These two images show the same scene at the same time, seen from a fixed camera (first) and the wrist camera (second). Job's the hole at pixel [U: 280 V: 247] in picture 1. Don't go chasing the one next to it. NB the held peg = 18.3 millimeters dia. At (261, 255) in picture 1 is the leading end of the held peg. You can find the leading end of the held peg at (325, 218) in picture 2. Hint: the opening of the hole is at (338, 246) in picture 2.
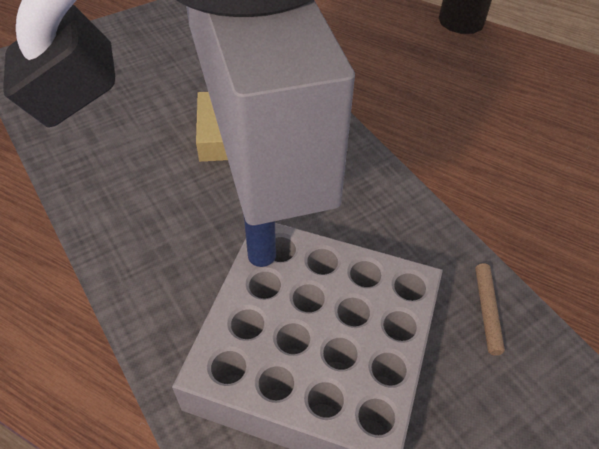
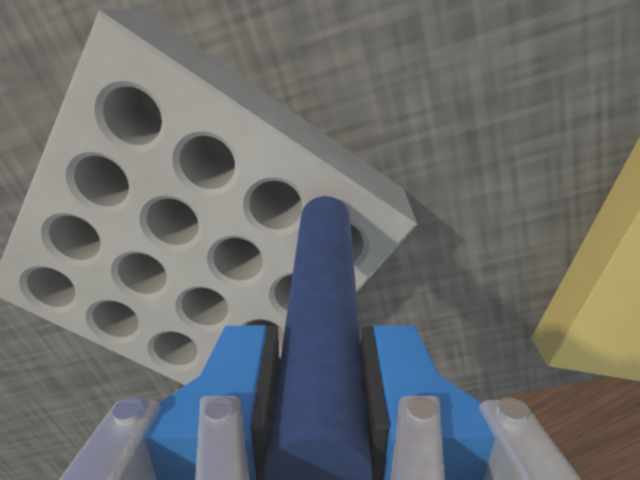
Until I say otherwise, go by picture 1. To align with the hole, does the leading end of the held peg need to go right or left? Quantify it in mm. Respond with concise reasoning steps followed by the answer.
Leading end at (261, 255), hole at (280, 247)
Gap along the axis ≈ 3.6 mm
Pushed straight in, it lands at (261, 258)
Its miss has a component of 19.0 px left
Scale that way ≈ 1.52 px/mm
Offset = 19.0 / 1.52 = 12.5 mm
=> 12.5 mm right

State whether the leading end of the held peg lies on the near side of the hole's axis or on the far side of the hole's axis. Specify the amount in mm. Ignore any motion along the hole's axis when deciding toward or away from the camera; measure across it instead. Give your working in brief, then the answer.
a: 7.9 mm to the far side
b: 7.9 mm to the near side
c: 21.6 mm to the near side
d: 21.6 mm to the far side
Picture 1: leading end at (261, 255), hole at (280, 247)
Picture 2: leading end at (325, 218), hole at (338, 246)
Let g be the gap along the axis, d the offset away from picture 1's camera, and s the offset to the right in picture 1
s ≈ -12.5 mm
In picture 1 it looks -4.7 mm out along the axis: 0.58 g + 0.82 d + 0.02 s = -4.7
In picture 2 it looks -4.5 mm across the axis (right is positive): 0.97 d - 0.25 s = -4.5
Solving: g = 3.4 mm, d = -7.9 mm
=> b

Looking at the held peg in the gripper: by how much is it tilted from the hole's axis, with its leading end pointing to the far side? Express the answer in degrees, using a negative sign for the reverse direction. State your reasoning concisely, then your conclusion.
If it were straight, the held peg would be seen about 35° from end-on
It's seen about 35° from end-on
Its back end leans 35 - 35 = 0°
=> 0

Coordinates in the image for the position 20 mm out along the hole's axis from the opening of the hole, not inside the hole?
(280, 229)

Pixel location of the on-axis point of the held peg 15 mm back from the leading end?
(260, 241)

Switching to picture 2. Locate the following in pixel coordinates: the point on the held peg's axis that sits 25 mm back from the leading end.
(324, 252)

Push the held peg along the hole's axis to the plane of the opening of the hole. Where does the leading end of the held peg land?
(325, 214)
